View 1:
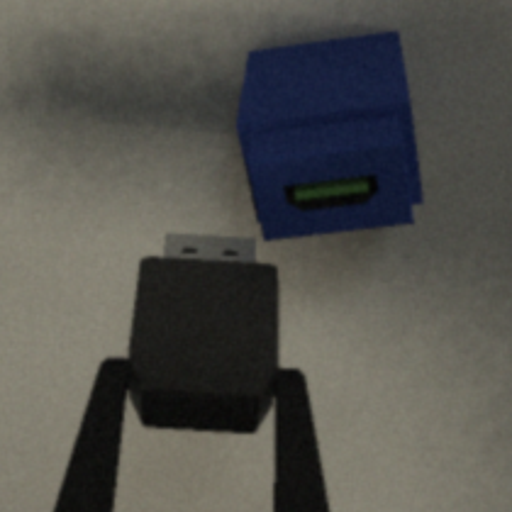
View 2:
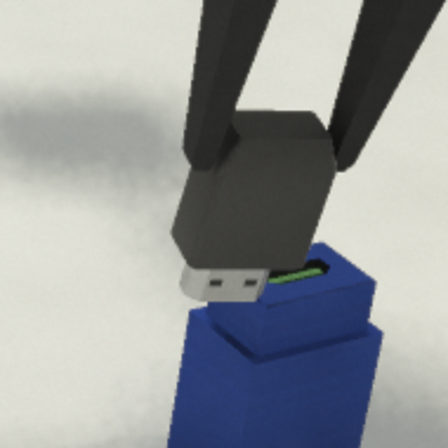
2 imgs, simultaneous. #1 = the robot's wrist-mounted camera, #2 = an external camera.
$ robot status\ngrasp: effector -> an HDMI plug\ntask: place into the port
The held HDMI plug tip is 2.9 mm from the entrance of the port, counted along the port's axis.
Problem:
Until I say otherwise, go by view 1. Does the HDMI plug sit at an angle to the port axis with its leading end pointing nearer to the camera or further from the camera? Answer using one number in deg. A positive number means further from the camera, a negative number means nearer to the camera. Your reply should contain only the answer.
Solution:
-8

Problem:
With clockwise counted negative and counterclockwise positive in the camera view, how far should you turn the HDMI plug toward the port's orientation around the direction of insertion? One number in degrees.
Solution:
+15°

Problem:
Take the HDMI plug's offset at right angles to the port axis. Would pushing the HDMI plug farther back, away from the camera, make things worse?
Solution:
Yes

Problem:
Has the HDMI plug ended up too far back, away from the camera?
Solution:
Yes
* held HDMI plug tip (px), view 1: (210,245)
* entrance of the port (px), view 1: (331,193)
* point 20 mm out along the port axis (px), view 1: (331,262)
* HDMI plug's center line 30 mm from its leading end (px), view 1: (201,385)
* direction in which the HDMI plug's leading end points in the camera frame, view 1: [0.08, -0.73, 0.68]
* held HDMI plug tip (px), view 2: (221,293)
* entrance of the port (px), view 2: (295,272)
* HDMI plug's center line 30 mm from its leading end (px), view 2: (269,149)
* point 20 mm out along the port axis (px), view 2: (314,171)
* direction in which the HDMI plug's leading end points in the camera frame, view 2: [-0.13, 0.84, 0.53]
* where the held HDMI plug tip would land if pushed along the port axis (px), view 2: (219,308)
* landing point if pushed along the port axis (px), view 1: (211,236)

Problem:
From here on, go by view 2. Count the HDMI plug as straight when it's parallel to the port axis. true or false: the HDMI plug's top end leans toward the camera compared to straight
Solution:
true

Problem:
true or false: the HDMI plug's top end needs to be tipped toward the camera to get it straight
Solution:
false
